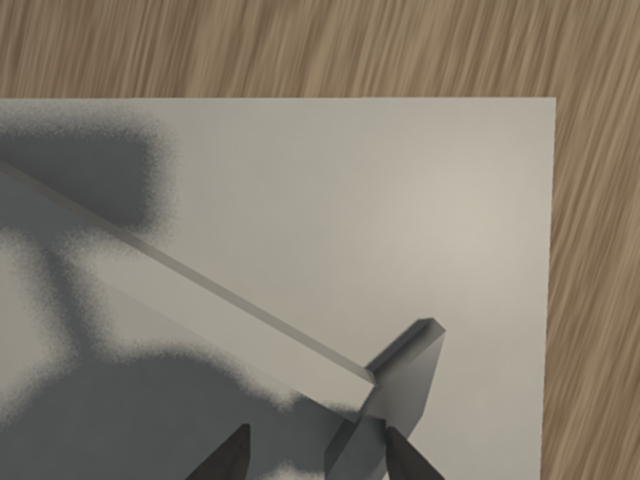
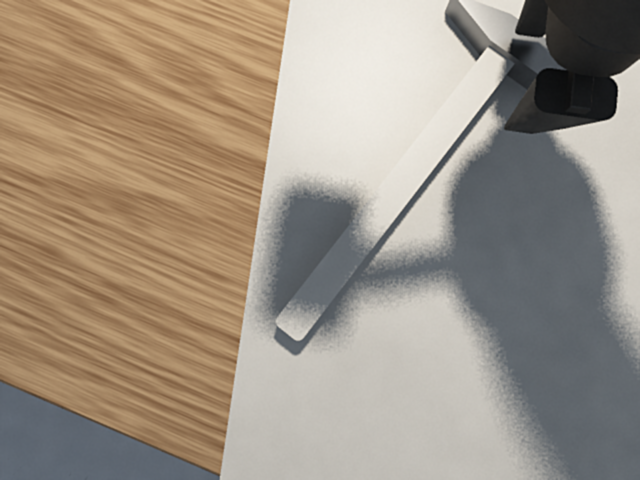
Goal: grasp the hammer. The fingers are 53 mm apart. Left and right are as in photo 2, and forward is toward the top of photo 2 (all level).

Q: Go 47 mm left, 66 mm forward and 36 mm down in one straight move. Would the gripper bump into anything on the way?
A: Yes
